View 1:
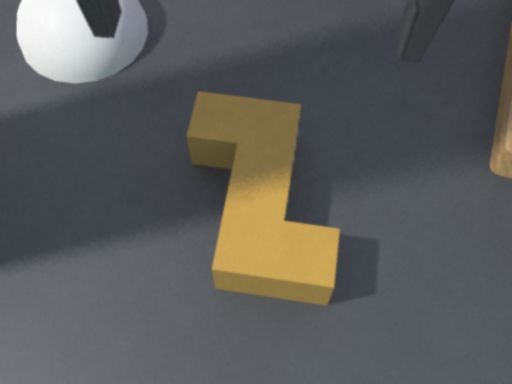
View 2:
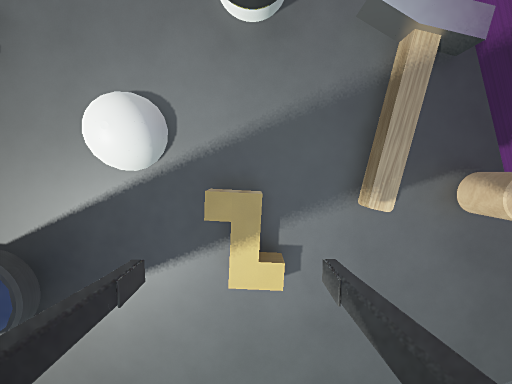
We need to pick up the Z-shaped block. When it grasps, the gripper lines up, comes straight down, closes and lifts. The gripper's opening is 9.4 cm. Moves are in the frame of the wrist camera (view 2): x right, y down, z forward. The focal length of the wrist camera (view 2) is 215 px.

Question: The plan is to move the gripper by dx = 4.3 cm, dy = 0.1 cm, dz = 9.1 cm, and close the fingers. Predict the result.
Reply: A finger hits the Z-shaped block on the way in.

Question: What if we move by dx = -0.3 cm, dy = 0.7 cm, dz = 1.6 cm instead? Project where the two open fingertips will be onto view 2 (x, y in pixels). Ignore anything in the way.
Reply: [154, 272] and [309, 272]

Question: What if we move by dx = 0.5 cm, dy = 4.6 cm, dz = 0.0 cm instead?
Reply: [153, 358] and [330, 356]

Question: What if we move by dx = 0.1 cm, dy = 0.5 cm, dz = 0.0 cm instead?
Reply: [146, 279] and [324, 278]

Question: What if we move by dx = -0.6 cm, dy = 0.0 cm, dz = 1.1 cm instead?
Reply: [143, 264] and [305, 263]

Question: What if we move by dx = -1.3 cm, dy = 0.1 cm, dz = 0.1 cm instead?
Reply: [120, 272] and [297, 271]

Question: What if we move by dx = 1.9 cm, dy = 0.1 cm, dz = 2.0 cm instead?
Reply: [192, 261] and [342, 260]

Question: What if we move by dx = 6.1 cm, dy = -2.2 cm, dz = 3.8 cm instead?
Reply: [259, 220] and [391, 219]

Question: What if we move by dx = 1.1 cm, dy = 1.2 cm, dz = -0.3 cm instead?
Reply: [163, 296] and [344, 295]
